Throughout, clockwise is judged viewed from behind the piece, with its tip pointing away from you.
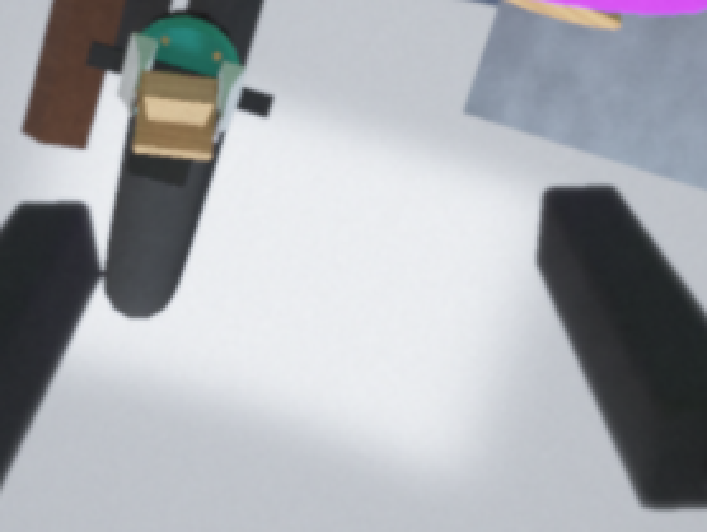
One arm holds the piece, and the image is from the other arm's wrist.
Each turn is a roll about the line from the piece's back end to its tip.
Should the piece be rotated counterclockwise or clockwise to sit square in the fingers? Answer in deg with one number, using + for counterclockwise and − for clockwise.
9
